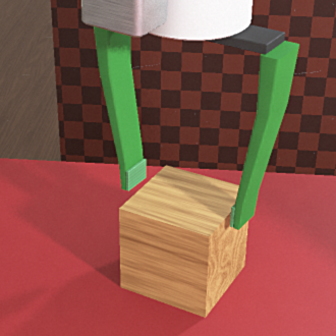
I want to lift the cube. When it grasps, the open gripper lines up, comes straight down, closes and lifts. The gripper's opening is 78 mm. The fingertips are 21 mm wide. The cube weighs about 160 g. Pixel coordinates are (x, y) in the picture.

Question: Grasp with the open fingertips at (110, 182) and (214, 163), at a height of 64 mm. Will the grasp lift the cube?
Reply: No.
